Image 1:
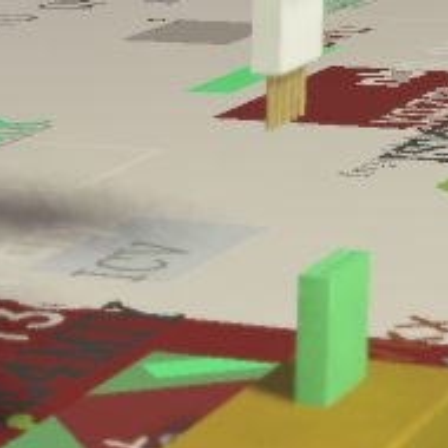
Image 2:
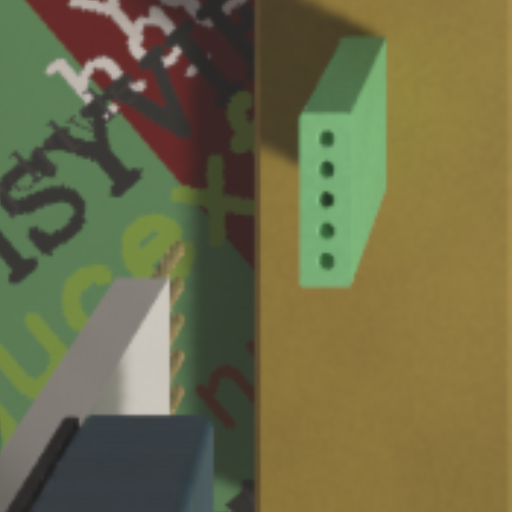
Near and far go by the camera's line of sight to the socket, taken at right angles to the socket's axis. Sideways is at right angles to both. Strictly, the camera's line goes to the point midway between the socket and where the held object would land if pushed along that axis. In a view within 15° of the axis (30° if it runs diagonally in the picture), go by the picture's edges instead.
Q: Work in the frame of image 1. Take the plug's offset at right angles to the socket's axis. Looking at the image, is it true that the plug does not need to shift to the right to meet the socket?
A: No
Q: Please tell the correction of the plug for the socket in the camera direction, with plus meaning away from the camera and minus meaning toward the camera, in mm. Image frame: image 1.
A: -2 mm
